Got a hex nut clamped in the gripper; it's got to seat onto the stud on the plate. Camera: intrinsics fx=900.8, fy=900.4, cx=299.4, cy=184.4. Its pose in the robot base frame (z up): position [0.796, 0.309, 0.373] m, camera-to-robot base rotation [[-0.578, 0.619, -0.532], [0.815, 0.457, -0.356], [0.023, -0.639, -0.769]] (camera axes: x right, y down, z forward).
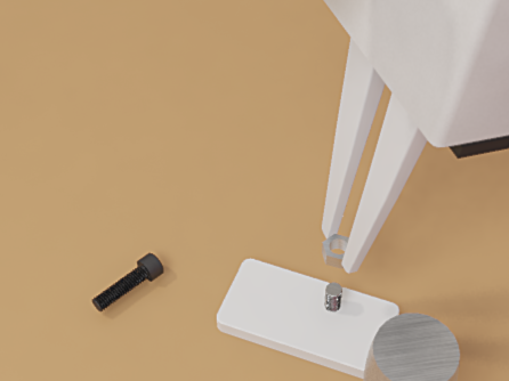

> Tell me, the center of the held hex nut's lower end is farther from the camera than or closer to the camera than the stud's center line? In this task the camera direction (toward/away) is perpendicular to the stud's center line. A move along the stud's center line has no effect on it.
farther
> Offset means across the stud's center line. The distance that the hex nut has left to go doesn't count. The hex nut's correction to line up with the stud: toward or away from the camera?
Toward
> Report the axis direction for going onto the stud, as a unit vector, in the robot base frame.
[0.00, 0.00, -1.00]
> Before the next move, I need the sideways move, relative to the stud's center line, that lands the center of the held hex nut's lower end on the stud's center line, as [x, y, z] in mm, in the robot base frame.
[1.1, 0.4, 0.0]
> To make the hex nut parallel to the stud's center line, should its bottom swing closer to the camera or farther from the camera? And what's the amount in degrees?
farther, 3°
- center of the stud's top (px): x=333, y=289
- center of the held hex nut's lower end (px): x=337, y=256
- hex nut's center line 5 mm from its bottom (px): x=338, y=249
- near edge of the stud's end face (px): x=333, y=296
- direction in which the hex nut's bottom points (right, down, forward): [-0.04, 0.67, 0.74]
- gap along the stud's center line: 24.7 mm
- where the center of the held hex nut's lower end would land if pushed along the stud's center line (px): x=334, y=286
